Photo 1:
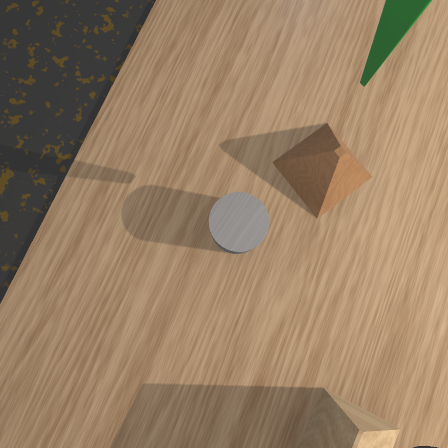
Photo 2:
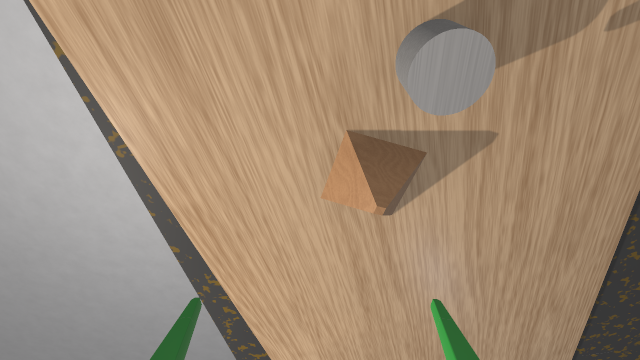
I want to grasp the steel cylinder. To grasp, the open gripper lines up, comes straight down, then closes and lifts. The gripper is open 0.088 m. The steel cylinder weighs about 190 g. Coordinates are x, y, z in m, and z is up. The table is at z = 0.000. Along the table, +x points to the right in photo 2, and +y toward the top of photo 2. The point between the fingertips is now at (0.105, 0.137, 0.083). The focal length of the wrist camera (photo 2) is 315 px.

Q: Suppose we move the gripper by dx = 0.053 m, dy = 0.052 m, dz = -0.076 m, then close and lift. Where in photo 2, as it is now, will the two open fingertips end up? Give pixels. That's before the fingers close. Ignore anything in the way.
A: (336, 98) and (516, 100)

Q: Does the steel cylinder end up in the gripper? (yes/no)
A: no
